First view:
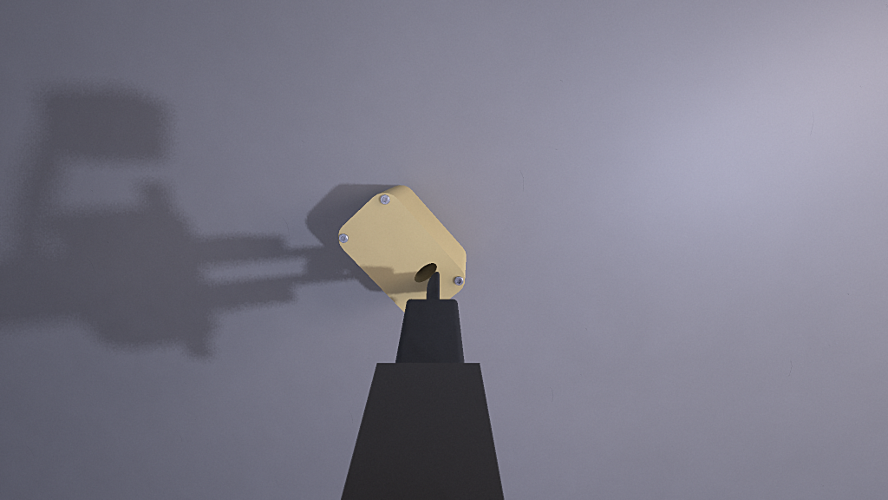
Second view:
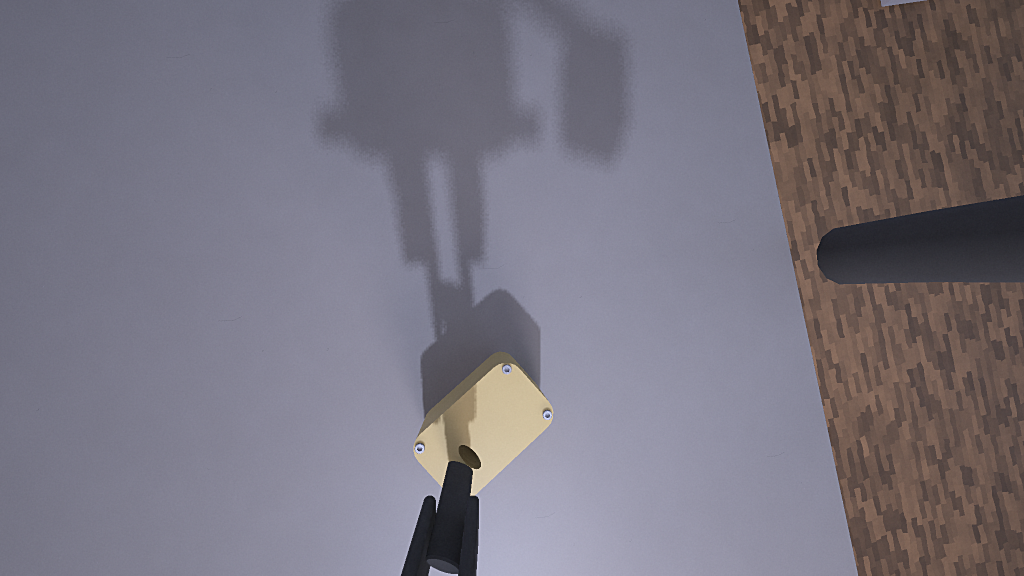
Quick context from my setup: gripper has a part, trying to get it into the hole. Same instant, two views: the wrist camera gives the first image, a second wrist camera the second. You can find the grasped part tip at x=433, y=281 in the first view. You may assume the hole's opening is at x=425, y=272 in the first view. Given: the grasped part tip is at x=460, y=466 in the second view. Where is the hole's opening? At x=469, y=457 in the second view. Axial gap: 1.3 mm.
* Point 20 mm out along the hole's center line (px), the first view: x=420, y=286
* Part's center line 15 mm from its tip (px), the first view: x=432, y=293
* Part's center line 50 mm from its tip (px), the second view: x=449, y=531
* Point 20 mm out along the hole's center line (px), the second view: x=469, y=473
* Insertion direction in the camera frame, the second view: [-0.09, 0.03, 1.00]
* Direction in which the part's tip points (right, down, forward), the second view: [-0.04, -0.07, 1.00]
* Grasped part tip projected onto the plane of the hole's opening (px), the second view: x=460, y=465
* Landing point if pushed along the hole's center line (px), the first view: x=433, y=280

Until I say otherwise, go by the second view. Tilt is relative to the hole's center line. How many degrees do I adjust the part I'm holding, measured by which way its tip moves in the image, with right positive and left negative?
-3°

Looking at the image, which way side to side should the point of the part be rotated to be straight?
Left

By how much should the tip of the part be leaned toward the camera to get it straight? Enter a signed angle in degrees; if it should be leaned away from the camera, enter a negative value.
-6°

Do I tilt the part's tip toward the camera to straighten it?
No.

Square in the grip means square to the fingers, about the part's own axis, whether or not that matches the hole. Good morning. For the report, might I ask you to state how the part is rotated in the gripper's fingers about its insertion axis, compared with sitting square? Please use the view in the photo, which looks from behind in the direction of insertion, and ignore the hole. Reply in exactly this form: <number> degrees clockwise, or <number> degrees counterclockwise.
22 degrees clockwise

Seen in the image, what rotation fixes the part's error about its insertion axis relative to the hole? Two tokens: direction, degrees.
clockwise 25

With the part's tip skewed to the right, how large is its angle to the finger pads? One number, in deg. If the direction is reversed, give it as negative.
0

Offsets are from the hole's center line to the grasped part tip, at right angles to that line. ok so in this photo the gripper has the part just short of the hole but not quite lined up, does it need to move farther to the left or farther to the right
farther to the right

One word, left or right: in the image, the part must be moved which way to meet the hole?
right

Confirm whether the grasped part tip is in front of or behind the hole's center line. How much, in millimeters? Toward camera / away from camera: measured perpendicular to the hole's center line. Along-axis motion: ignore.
Behind, 4.9 mm

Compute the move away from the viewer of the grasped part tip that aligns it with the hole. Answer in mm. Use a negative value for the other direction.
-4.9

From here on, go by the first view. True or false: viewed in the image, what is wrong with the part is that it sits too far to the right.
True

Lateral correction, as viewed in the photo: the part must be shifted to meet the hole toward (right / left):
Left
